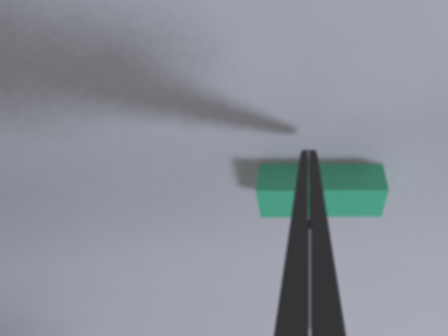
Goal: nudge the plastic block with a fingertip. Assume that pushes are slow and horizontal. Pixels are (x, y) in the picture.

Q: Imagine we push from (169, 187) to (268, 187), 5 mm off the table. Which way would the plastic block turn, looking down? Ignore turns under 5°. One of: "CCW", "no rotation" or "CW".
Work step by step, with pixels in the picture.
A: In the picture, it goes mostly right.
The center of mass is at (321, 190).
The push's line passes through the center of mass.
Pushing right, through the center of mass, slides it with almost no turn.
Answer: no rotation
